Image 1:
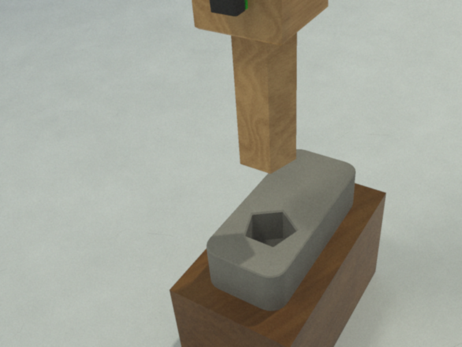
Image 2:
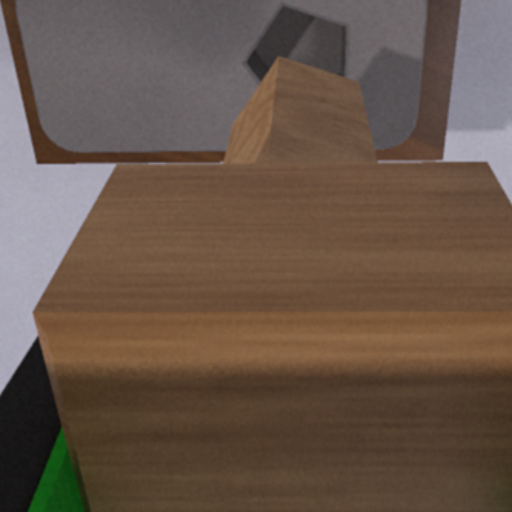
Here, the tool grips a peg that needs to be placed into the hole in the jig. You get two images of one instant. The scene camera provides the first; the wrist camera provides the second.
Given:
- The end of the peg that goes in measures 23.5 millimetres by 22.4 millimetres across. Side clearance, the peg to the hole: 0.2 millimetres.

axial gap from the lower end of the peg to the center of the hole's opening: 41 mm
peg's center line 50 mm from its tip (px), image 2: (301, 263)
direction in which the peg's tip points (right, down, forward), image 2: [0.02, -0.56, 0.83]
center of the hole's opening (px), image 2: (300, 62)
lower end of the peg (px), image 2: (301, 123)
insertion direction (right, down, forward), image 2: [0.02, -0.56, 0.83]
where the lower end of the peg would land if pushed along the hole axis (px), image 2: (300, 62)
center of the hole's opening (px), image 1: (269, 226)
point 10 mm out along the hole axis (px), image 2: (300, 74)
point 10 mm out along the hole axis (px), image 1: (269, 210)
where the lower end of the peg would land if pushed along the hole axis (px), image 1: (269, 226)
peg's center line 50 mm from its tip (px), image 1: (263, 46)
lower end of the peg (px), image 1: (267, 156)
